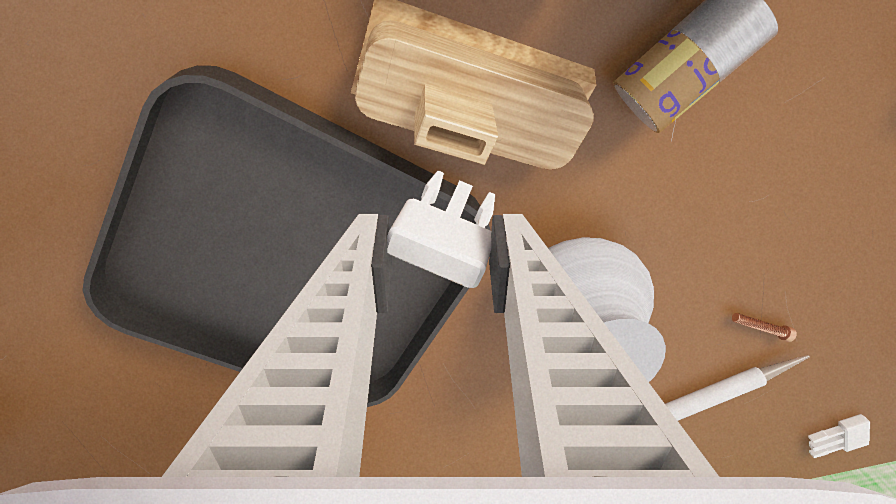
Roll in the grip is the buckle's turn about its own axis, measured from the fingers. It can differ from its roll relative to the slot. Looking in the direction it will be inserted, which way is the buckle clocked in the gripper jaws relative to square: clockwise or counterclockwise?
Clockwise
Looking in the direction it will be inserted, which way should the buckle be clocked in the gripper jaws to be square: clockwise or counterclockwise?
Counterclockwise
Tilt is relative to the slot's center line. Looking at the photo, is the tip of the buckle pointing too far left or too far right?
It's pointing too far right.
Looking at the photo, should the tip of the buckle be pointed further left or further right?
It should be pointed further left.
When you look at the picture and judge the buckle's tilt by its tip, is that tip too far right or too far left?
The tip is too far right.
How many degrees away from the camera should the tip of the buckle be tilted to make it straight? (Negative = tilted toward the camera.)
-10°
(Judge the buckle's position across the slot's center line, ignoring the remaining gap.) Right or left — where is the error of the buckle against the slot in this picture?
Right
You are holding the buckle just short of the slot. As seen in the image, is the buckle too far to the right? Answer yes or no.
Yes
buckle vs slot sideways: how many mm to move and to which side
0.8 mm, left
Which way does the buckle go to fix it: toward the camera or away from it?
Away from the camera, 9.2 mm.
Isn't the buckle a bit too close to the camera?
Yes
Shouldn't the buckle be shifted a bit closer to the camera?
No
